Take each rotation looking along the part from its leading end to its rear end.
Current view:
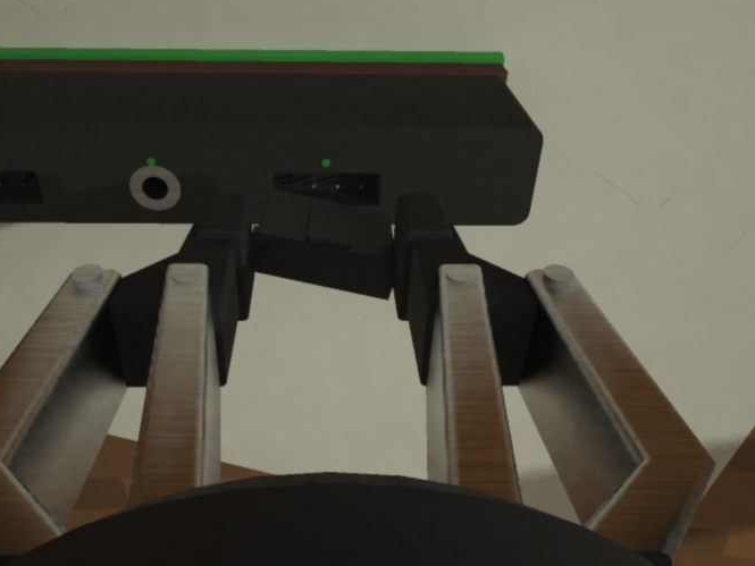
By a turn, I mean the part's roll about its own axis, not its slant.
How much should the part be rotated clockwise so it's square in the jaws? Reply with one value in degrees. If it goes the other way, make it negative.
12.7
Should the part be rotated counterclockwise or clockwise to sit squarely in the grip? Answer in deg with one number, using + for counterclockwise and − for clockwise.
-12.7
